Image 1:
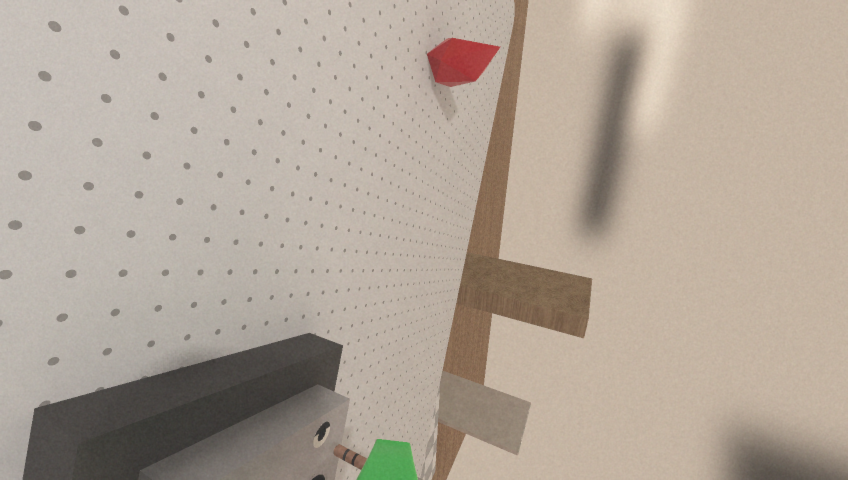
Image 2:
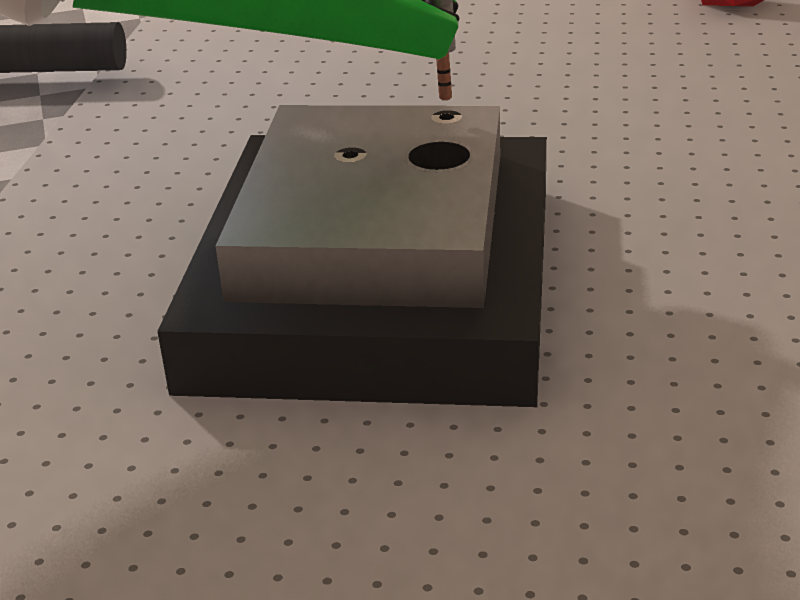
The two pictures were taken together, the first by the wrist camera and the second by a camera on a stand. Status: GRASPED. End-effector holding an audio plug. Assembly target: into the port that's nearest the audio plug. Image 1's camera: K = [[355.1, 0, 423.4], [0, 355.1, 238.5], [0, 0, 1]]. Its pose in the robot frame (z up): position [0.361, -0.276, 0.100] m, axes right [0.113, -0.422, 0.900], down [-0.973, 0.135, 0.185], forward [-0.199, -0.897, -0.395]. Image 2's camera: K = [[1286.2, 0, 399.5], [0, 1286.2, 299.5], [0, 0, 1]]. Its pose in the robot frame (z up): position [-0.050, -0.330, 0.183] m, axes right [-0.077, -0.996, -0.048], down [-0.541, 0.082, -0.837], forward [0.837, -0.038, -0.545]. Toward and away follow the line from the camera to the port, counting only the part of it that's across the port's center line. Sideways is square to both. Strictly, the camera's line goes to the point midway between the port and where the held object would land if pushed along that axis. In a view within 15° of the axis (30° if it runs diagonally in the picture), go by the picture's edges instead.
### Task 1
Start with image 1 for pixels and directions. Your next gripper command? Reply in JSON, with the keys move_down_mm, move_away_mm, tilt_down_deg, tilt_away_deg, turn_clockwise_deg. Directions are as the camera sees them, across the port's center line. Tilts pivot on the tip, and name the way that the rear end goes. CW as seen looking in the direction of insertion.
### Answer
{"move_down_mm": -1.8, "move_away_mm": -1.6, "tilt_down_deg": 0, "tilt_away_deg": 3, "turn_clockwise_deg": 0}

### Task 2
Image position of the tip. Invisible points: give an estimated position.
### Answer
(336, 449)

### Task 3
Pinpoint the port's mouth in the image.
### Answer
(321, 434)

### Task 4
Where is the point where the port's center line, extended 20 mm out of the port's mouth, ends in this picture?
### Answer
(371, 460)

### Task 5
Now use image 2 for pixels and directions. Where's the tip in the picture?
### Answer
(445, 98)

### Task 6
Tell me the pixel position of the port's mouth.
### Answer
(446, 117)

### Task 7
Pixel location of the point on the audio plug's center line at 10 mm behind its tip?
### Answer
(443, 63)

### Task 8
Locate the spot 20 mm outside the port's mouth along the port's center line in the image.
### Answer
(444, 47)

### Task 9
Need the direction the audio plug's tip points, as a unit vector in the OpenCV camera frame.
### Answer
[0.09, 0.85, 0.52]

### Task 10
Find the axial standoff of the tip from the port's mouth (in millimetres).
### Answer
6.4

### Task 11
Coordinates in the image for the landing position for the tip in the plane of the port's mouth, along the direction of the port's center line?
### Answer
(446, 120)

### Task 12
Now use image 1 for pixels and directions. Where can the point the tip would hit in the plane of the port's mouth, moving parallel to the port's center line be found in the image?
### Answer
(320, 441)

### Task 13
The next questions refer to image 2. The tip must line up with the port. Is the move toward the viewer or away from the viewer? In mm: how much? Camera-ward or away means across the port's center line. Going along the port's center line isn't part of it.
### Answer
2.4 mm away

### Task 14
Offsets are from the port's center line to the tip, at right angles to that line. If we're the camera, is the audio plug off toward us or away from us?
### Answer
toward us

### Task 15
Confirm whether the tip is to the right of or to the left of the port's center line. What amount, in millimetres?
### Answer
0.1 mm left
